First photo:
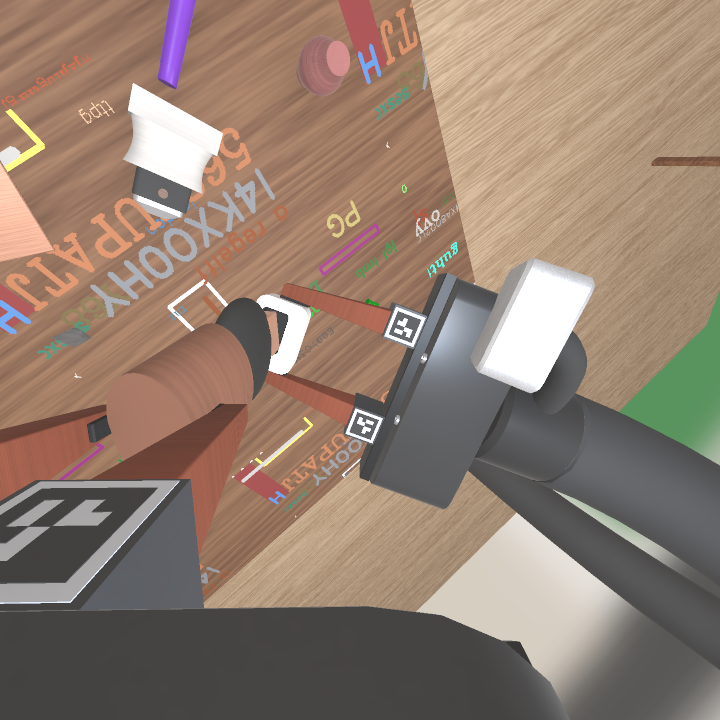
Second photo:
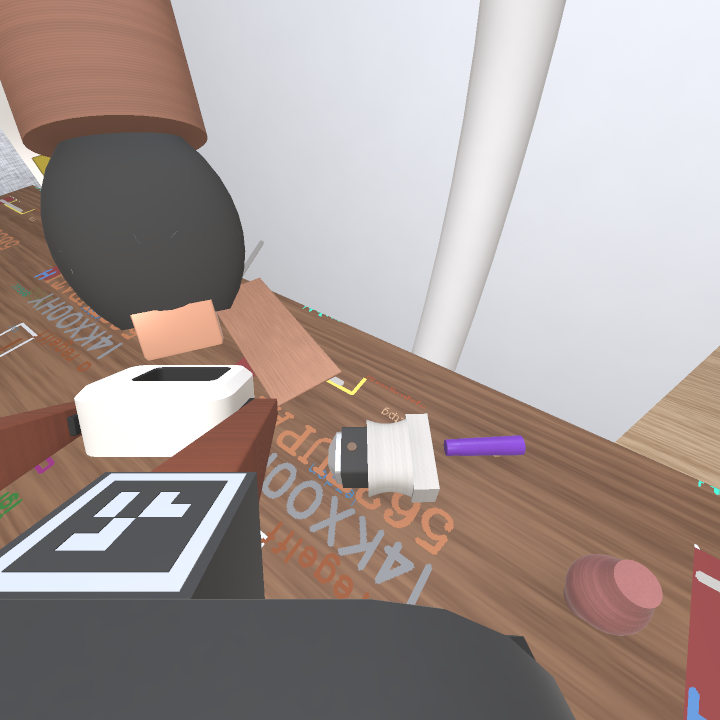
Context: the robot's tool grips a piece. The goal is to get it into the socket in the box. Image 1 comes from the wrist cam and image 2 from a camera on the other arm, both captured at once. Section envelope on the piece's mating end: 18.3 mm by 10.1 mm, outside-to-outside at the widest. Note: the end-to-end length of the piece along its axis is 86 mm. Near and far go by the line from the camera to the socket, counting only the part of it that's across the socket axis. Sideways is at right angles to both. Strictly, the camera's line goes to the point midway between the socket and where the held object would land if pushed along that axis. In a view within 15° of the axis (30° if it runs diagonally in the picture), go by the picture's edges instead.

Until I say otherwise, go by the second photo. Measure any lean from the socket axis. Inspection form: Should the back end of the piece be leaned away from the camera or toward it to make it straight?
The back end should be leaned 7° toward the camera.

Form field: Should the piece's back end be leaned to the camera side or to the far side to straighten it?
The back end should be leaned 7° to the camera side.

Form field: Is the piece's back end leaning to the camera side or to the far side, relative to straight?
The back end leans 7° to the far side.

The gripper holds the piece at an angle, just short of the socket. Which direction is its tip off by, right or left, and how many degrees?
Right, 9 degrees

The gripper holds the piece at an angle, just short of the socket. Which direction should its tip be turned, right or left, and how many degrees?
Left, 9 degrees

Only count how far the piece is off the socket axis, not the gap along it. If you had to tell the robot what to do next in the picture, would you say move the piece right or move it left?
I'd say move it left.

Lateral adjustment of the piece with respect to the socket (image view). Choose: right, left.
Left

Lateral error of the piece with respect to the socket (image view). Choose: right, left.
Right
